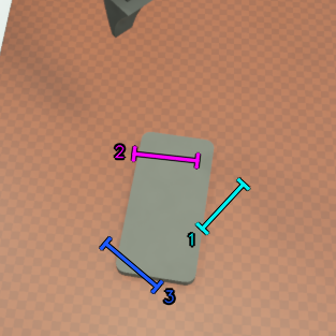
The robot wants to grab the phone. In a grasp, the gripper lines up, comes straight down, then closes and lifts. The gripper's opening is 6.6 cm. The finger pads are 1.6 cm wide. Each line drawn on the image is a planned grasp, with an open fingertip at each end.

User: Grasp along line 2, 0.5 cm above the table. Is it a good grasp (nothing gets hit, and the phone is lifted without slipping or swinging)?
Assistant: No.
